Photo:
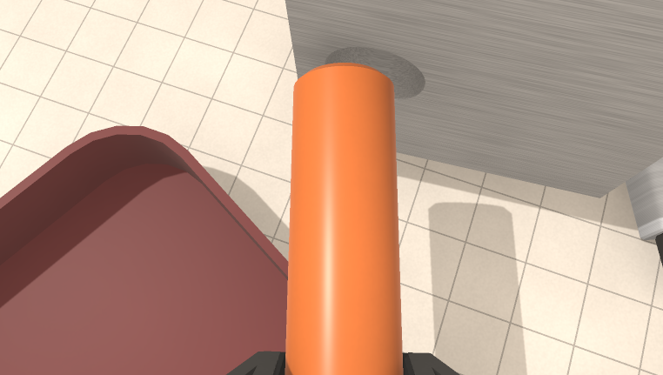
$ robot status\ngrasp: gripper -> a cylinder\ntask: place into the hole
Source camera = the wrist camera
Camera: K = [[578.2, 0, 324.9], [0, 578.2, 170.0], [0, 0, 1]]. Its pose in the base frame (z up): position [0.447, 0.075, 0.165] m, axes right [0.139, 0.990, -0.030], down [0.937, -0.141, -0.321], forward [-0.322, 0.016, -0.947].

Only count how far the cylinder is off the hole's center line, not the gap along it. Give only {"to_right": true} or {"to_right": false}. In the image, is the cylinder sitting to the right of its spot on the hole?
{"to_right": false}
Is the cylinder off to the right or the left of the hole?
It's off to the left.
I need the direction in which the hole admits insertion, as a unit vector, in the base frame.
[-0.93, 0.38, 0.00]
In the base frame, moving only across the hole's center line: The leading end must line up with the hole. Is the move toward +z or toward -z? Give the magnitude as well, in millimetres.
-z, 3 mm
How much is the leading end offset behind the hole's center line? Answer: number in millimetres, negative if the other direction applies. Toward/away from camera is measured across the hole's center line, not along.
-2
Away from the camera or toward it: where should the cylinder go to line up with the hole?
Away from it
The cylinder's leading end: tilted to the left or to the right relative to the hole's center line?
Left
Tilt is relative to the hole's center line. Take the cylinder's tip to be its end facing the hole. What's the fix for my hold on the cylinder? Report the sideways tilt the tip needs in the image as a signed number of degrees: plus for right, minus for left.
14°
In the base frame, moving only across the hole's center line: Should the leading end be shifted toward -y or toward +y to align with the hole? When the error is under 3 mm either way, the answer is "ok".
+y
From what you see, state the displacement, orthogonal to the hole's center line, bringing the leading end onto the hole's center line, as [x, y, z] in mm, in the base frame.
[2.0, 4.9, -2.9]
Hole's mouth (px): (374, 75)
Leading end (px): (343, 83)
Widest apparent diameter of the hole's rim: 102 px
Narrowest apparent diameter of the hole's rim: 49 px
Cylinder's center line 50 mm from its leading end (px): (343, 347)
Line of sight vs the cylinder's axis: 63°
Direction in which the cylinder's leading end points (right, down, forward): [0.01, -0.95, 0.32]
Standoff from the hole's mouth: 5 mm
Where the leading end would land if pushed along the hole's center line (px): (349, 63)
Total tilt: 14°
